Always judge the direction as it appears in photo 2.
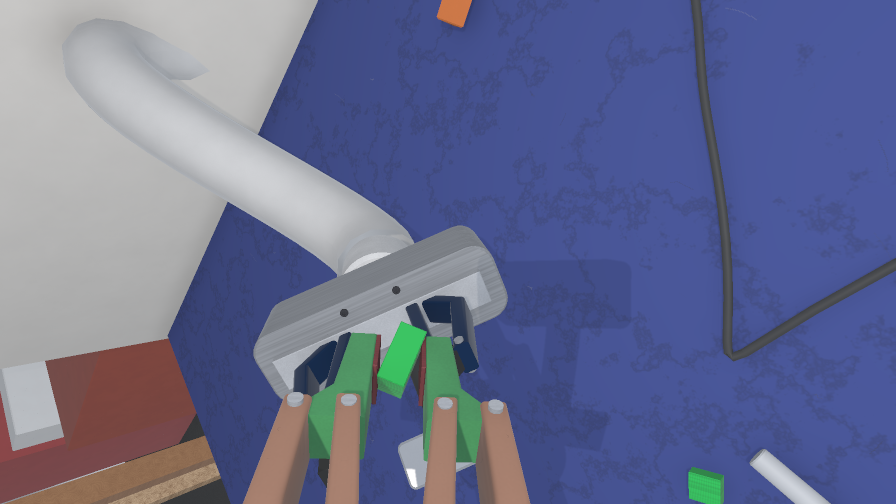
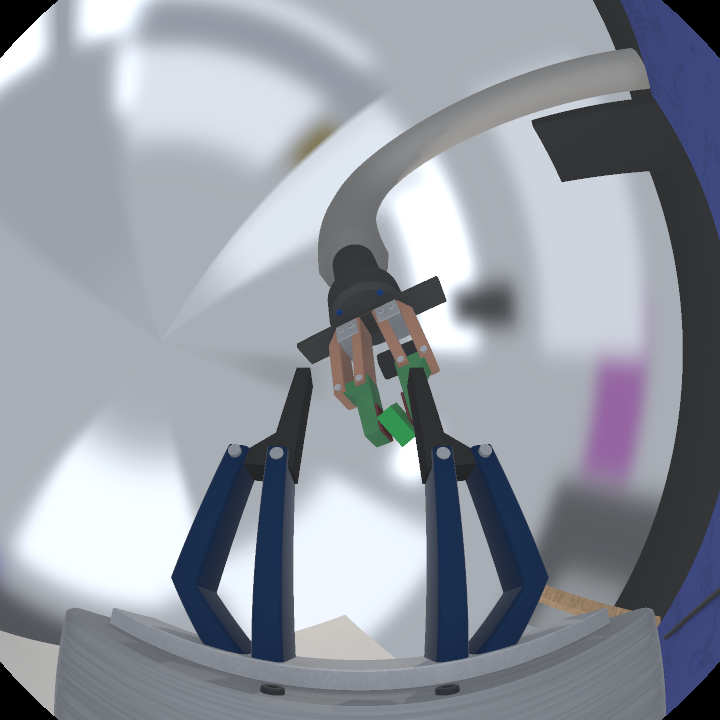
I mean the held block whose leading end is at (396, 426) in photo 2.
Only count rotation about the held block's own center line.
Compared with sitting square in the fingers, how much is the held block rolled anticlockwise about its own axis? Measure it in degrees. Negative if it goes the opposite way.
20
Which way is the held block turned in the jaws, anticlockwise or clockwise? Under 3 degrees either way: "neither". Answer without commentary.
Anticlockwise
